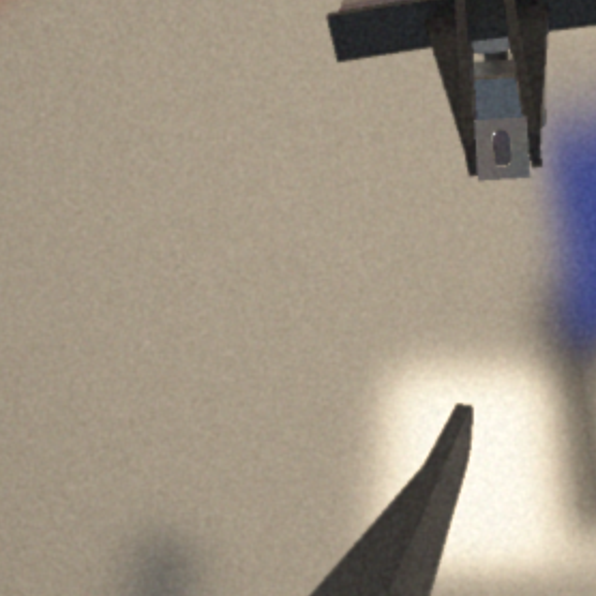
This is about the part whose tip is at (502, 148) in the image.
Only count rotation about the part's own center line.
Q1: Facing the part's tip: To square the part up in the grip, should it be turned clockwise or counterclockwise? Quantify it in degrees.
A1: 4° counterclockwise
